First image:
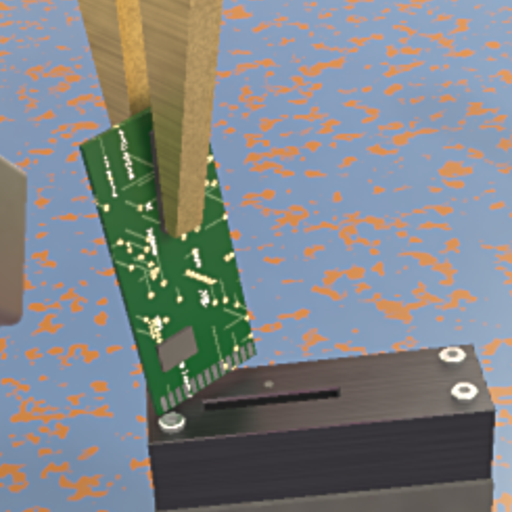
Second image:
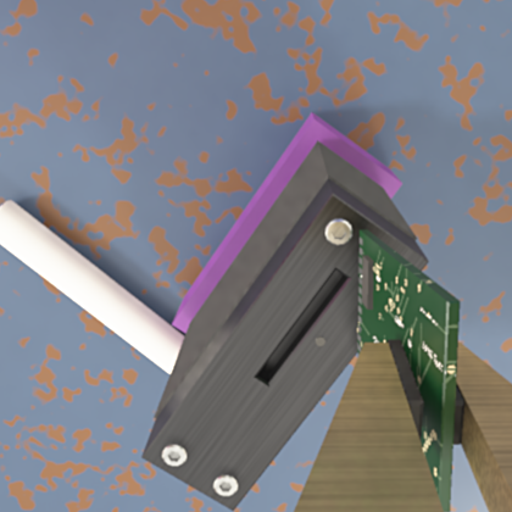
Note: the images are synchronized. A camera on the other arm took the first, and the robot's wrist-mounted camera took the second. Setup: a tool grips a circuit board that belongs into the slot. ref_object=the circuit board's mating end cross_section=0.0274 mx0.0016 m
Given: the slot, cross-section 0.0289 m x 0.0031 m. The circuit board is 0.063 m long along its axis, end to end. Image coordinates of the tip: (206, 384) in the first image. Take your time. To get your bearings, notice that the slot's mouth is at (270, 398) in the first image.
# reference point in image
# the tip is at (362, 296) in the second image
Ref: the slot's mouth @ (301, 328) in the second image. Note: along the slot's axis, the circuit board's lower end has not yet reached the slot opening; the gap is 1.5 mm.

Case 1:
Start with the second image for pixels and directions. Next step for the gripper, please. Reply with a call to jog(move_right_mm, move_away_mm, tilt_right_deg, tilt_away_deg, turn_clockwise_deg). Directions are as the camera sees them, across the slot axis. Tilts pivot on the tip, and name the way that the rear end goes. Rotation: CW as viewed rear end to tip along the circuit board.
jog(-13.4, 5.6, -5, 5, 35)
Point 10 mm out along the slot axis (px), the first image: (268, 360)
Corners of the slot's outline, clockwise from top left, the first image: (203, 401), (337, 387), (339, 396), (203, 409)
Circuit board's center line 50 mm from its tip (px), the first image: (154, 177)
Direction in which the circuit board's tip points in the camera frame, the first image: [0.23, 0.74, 0.64]
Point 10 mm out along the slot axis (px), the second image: (302, 346)
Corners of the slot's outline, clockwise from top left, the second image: (336, 270), (348, 278), (268, 384), (256, 376)
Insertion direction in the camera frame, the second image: [-0.02, -0.31, 0.95]
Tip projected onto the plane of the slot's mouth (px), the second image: (361, 293)
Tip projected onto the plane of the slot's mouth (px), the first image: (207, 389)

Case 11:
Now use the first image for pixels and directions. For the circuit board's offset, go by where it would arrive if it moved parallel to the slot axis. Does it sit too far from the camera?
Yes.

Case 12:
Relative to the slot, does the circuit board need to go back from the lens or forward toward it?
Forward toward the lens, 5.5 mm.
